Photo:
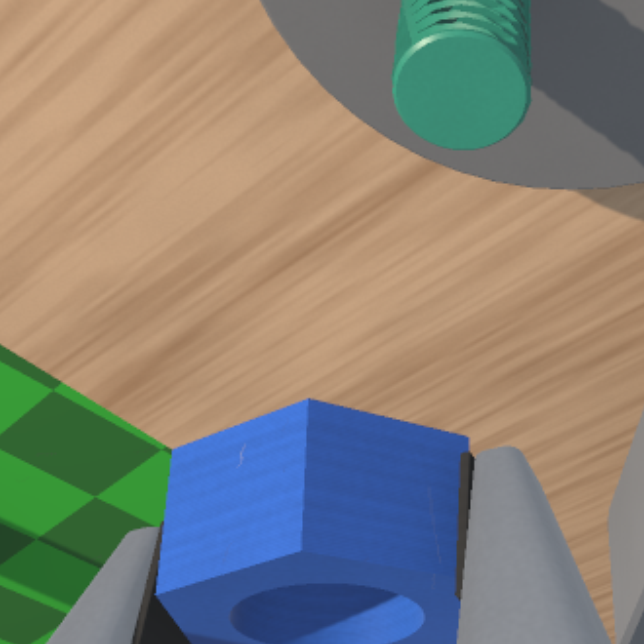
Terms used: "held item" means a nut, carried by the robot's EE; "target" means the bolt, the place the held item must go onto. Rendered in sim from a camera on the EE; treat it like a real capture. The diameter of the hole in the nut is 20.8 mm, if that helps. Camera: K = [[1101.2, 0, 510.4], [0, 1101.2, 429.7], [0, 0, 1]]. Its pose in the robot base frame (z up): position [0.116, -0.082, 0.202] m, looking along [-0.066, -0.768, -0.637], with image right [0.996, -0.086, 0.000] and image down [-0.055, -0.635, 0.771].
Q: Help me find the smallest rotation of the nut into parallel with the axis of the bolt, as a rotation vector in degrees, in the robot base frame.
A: [-10, -2, 0]

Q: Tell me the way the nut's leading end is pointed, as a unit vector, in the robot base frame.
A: [-0.04, 0.17, -0.98]
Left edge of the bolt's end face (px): (396, 87)

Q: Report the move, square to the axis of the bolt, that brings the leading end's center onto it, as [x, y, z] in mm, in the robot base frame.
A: [14.9, 12.2, 0.0]
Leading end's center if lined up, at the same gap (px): (446, 403)
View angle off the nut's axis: 63°

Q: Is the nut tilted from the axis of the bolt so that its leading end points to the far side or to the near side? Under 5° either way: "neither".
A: Near side

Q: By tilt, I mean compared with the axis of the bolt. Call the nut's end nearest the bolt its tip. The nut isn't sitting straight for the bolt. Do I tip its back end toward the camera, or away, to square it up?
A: Toward
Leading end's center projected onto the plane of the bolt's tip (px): (372, 174)
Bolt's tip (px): (461, 95)
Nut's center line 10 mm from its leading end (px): (330, 559)
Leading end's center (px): (332, 480)

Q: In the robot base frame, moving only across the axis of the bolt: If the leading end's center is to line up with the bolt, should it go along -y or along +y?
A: +y

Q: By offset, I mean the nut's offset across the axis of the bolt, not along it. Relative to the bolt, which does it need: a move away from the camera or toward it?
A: toward

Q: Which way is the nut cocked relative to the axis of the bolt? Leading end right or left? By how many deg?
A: 4° left

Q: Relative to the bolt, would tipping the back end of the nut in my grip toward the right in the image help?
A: No

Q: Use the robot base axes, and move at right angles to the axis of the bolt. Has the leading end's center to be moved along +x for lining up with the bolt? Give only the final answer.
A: Yes
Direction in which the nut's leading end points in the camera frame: [-0.05, -0.87, 0.50]
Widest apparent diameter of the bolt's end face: 130 px
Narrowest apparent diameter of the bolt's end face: 112 px
